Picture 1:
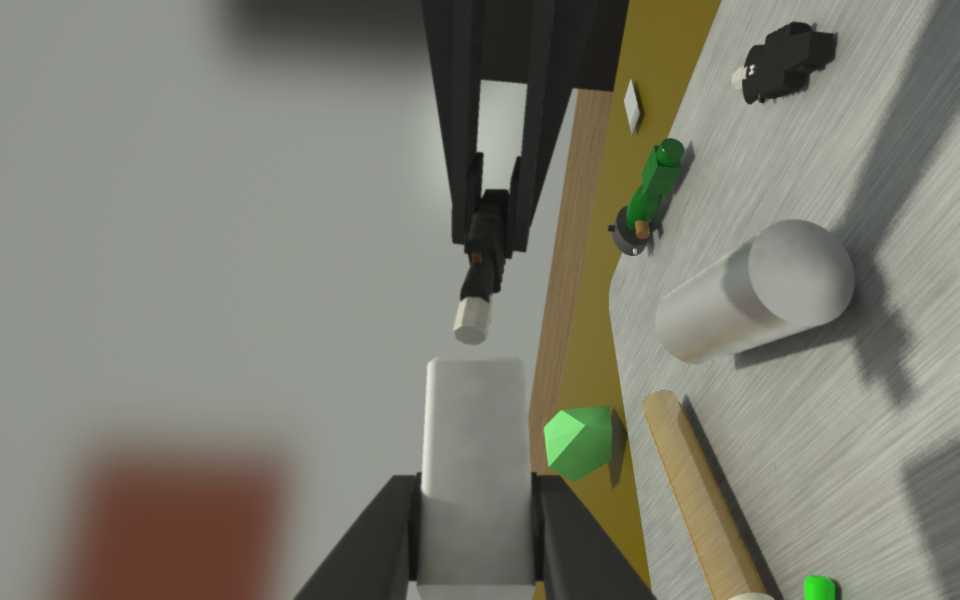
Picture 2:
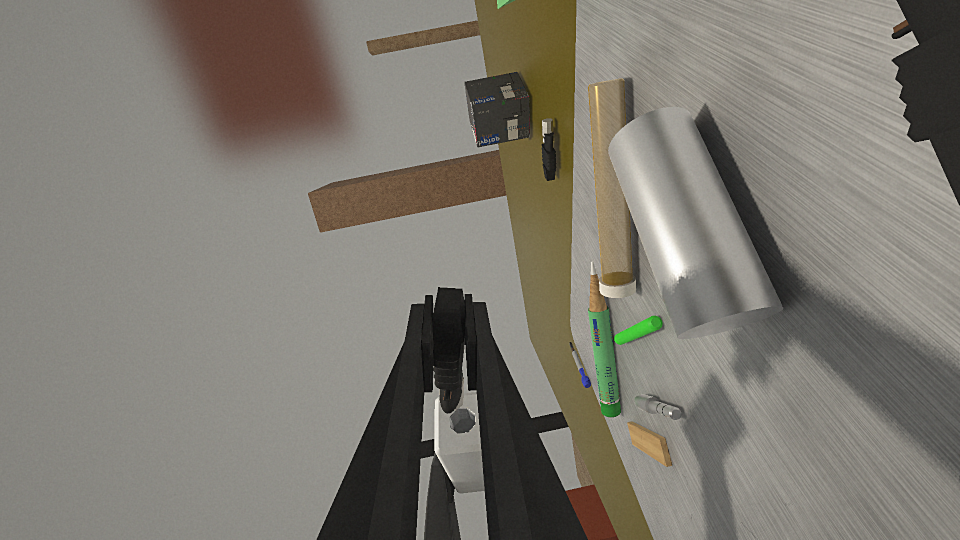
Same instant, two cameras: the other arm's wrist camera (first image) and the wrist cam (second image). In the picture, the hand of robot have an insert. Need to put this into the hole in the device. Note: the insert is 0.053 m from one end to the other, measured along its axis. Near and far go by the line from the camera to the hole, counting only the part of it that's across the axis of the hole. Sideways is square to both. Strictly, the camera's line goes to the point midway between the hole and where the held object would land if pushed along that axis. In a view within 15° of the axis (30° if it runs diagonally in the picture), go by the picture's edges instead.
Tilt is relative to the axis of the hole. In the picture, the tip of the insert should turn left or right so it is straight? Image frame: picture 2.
right
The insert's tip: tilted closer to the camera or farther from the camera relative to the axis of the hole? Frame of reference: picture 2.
closer
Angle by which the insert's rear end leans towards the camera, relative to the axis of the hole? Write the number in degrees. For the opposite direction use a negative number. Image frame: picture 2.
-2
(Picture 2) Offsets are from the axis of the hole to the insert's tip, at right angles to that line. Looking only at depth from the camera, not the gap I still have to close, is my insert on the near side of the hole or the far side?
It's on the far side.
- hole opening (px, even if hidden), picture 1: (476, 376)
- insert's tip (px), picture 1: (469, 335)
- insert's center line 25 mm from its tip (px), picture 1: (484, 265)
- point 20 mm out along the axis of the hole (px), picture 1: (476, 308)
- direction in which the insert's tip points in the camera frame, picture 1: [-0.16, 0.76, -0.63]
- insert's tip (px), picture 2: (451, 400)
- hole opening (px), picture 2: (462, 420)
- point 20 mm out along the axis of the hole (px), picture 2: (453, 396)
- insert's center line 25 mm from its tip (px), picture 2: (450, 358)
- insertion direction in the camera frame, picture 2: [0.12, 0.66, 0.74]
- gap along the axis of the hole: 13.0 mm
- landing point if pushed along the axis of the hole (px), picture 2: (457, 415)
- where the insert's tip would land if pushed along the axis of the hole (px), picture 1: (469, 380)
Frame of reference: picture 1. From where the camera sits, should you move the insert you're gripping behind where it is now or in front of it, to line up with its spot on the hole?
In front
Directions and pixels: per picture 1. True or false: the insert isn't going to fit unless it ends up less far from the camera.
True
